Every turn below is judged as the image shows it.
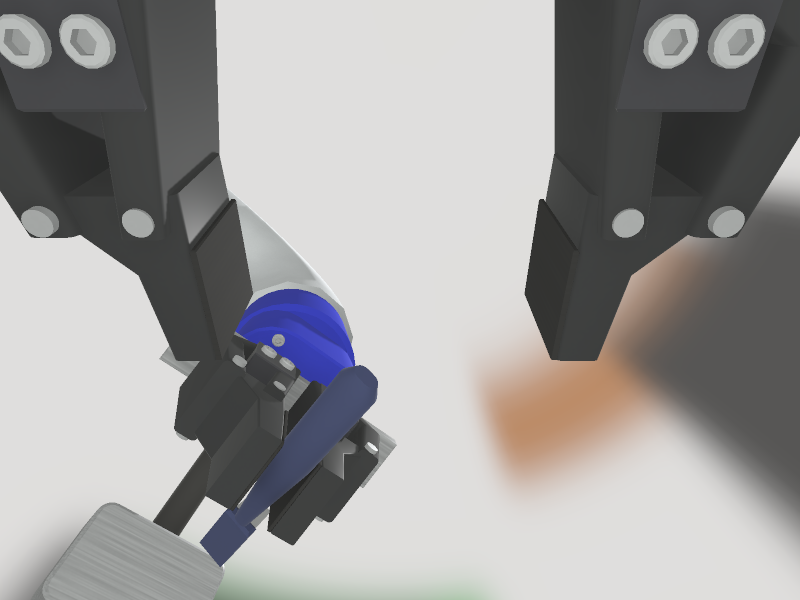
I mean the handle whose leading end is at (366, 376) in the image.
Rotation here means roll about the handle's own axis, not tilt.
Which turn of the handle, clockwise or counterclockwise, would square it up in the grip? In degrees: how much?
Counterclockwise, 23°
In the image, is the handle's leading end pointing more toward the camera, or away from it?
Toward
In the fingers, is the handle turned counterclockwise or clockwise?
Clockwise
